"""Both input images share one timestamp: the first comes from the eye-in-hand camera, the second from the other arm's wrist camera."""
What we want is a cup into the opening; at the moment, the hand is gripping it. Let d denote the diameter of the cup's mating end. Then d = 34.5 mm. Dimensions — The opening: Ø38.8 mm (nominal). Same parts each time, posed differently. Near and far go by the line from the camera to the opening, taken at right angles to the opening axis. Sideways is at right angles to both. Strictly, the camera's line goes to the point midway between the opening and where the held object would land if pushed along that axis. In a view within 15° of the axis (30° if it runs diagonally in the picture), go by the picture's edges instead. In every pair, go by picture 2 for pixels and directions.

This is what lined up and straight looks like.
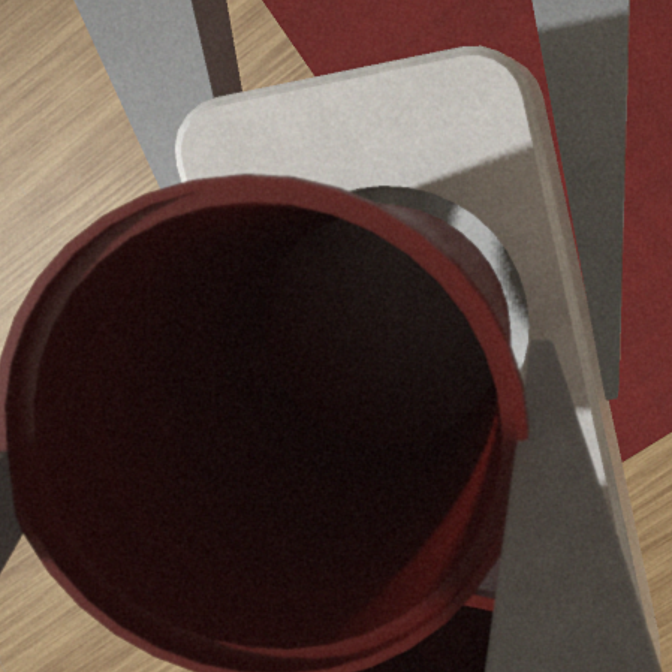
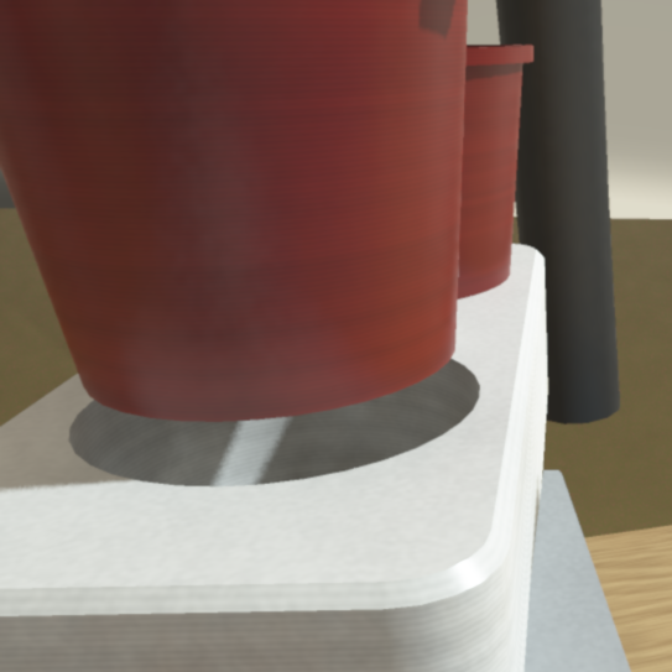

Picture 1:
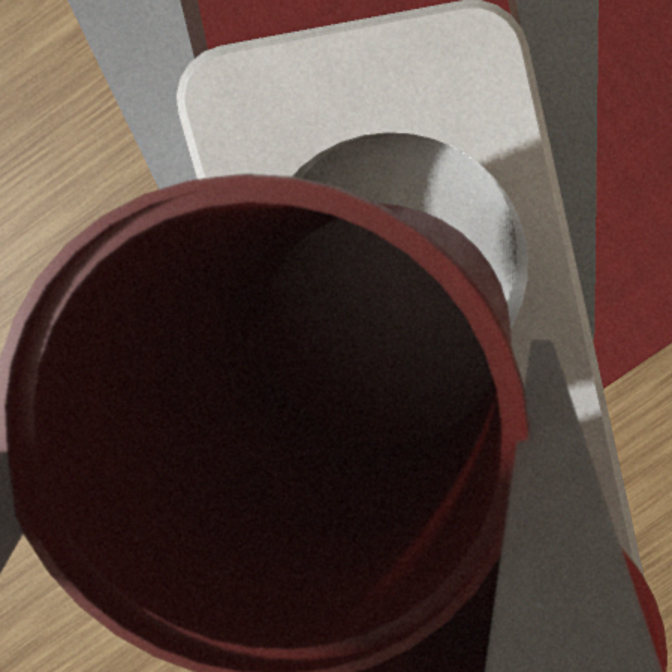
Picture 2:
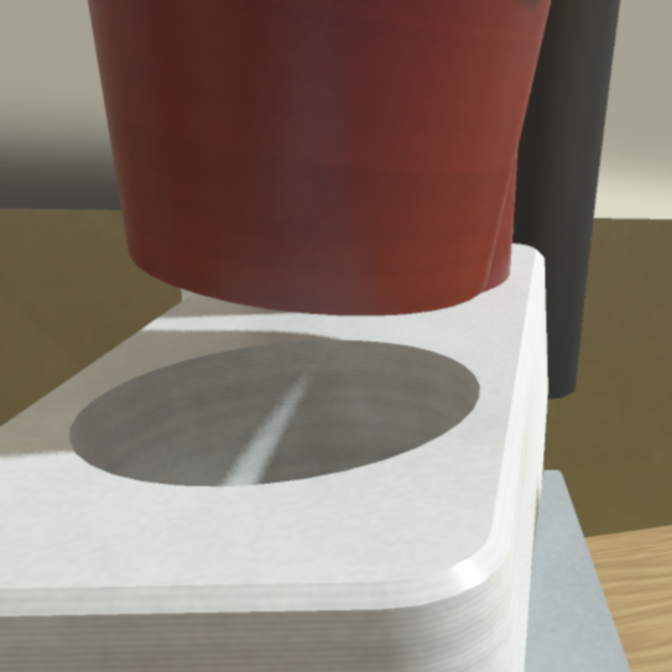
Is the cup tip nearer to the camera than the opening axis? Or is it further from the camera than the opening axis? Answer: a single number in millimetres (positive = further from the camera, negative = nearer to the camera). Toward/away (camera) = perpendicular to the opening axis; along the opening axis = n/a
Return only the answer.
5.7
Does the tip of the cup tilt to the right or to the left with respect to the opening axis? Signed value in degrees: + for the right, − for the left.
-9.0
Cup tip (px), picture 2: [317, 259]
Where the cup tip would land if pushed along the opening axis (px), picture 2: [332, 375]

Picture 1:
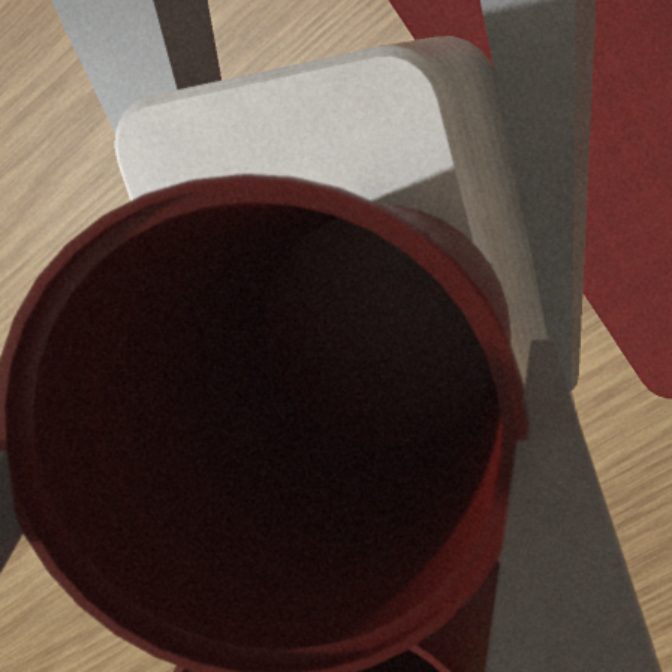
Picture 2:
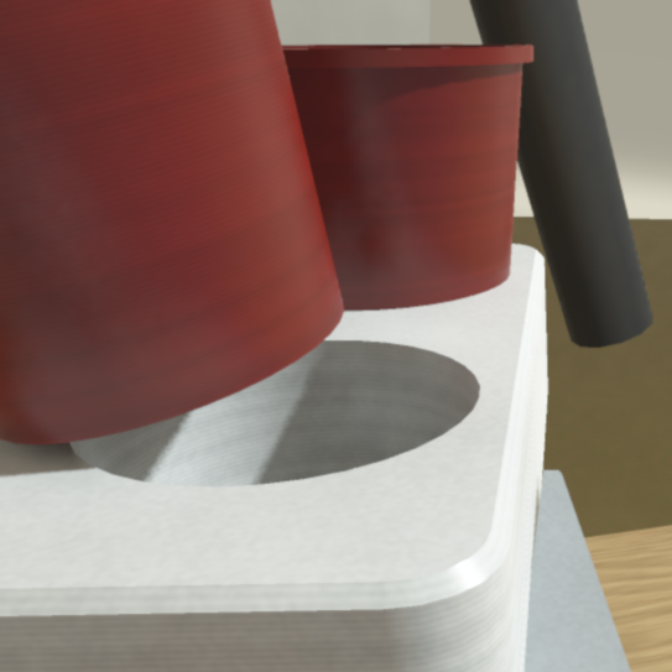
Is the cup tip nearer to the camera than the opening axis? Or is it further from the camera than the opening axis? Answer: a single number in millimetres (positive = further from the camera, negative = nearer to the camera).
5.4
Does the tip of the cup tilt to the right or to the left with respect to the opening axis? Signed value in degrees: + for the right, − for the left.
12.0
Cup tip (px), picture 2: [174, 355]
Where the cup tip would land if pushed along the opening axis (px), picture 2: [182, 395]
